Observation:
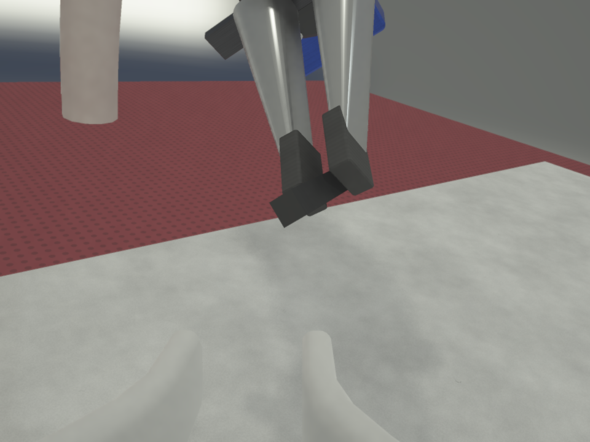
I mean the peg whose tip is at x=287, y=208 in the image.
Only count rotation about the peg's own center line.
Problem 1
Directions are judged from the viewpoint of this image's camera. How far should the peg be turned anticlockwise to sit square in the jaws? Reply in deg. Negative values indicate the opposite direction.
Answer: -5.0

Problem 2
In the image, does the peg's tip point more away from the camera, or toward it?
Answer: toward

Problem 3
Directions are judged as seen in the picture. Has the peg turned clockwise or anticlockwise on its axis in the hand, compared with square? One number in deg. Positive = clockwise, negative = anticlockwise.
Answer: -5.0
